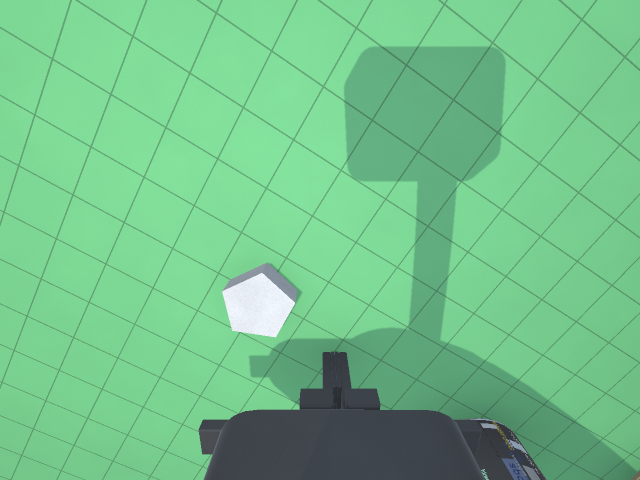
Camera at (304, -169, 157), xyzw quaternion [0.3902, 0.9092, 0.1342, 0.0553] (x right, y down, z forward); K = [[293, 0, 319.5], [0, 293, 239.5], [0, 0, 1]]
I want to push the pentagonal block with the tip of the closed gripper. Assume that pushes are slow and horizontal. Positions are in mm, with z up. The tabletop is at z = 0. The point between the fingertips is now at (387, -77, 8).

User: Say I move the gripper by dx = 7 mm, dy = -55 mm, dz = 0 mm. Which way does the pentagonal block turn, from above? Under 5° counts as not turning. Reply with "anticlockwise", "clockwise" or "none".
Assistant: clockwise

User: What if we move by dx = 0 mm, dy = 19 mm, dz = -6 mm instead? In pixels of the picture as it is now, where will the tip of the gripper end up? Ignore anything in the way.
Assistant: (354, 374)
